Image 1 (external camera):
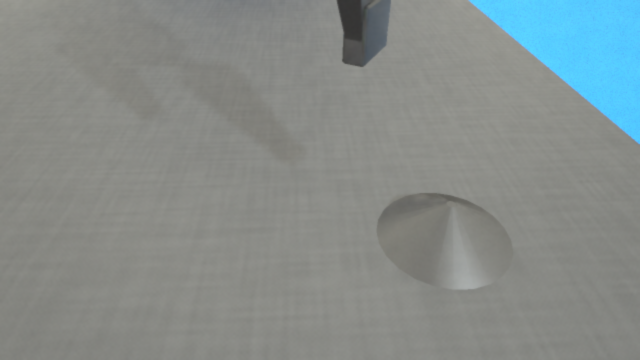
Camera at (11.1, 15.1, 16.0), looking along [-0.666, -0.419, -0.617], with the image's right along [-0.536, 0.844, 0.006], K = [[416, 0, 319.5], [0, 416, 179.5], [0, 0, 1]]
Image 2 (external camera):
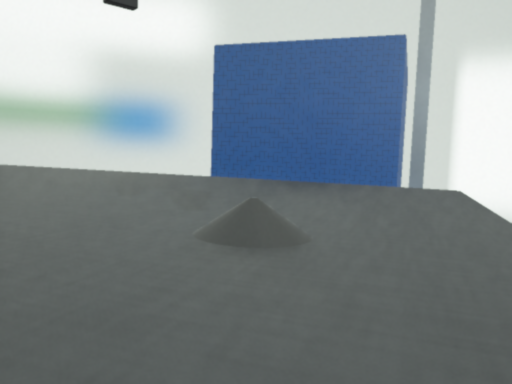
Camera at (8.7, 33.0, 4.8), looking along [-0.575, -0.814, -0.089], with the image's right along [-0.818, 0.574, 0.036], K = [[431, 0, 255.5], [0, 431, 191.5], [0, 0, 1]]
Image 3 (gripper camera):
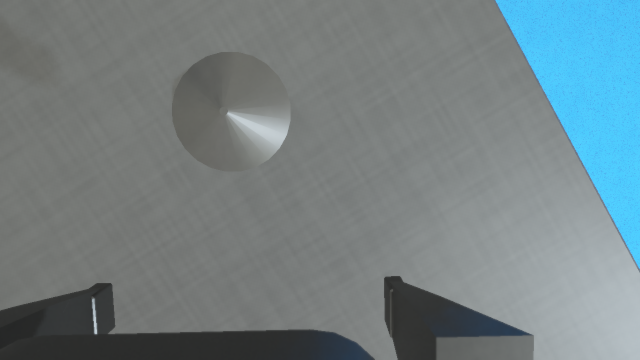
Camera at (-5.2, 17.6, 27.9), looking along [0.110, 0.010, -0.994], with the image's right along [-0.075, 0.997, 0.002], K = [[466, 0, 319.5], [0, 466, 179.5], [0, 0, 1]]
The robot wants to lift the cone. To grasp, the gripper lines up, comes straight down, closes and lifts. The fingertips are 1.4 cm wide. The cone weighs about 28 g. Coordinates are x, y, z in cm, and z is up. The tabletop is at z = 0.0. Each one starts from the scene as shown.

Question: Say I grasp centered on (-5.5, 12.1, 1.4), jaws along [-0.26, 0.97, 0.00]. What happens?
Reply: It slips out of the fingers as they lift.

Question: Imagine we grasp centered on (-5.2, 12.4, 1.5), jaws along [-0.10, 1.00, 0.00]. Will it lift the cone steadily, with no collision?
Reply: No.
